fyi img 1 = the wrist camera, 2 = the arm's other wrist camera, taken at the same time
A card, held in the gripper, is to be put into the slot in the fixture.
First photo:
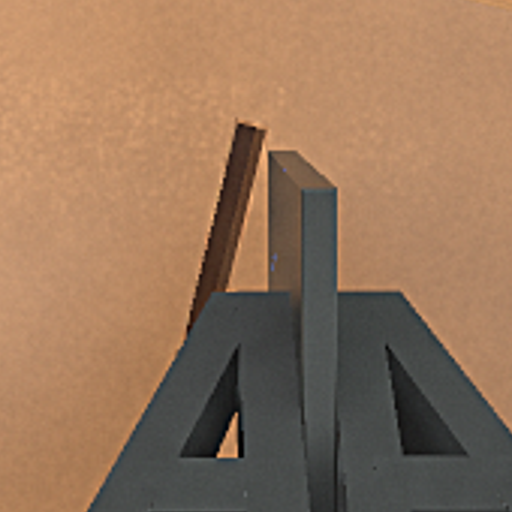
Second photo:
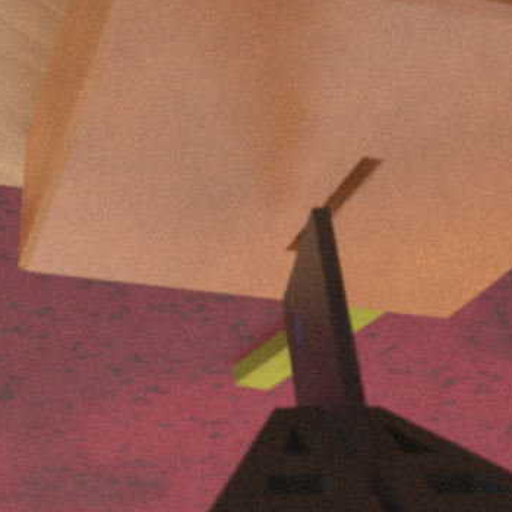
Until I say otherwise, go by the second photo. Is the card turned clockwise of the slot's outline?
No.
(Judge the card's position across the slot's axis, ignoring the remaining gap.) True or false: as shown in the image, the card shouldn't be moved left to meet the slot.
True
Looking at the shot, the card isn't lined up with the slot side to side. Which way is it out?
Left
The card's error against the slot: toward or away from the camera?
Toward
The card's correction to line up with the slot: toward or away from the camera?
Away
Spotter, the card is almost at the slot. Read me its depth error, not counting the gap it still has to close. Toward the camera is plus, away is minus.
+3 mm
